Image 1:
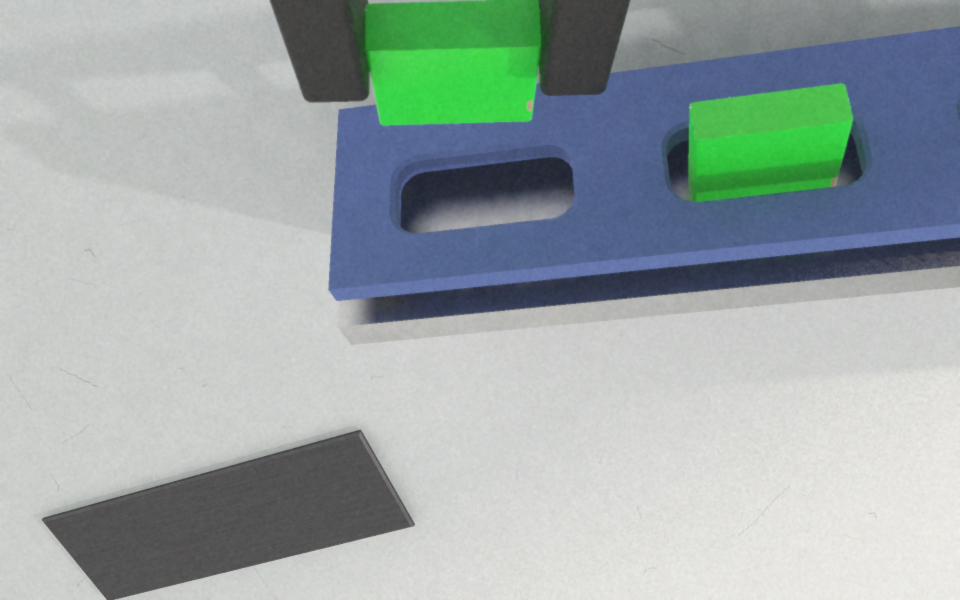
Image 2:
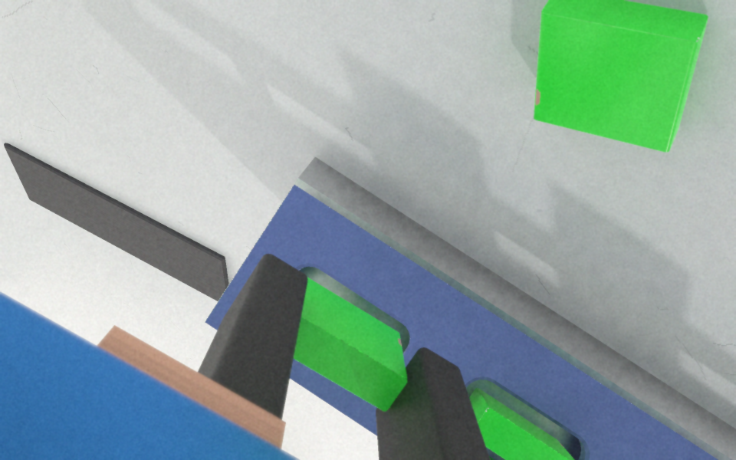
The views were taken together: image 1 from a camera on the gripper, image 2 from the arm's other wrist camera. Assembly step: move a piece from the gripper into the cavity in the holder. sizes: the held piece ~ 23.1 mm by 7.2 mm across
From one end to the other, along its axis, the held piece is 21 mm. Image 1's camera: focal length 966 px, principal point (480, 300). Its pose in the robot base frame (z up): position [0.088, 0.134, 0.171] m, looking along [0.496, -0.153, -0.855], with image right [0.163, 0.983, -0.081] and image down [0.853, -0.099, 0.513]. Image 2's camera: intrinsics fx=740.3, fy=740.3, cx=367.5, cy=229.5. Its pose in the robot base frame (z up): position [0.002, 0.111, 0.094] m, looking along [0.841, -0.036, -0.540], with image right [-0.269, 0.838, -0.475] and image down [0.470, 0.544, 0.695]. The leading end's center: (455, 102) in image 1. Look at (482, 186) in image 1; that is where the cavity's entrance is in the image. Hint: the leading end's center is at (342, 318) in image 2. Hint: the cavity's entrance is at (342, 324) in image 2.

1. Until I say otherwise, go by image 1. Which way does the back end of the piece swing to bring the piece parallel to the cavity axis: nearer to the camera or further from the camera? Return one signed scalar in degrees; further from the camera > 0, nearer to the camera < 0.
13

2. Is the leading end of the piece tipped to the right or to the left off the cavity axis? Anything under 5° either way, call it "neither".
left

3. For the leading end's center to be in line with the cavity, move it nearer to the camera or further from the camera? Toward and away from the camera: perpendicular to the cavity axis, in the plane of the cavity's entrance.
nearer
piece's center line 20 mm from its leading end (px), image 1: (453, 30)
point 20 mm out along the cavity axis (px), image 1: (458, 113)
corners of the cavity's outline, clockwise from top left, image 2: (303, 259), (417, 334), (382, 389), (267, 314)
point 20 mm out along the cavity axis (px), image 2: (335, 335)
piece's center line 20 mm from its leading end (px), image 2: (340, 359)
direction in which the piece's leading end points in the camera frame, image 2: [-0.02, -0.24, 0.97]
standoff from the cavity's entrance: 19 mm
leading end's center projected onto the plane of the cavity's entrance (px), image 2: (347, 310)
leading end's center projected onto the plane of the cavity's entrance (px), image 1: (477, 170)
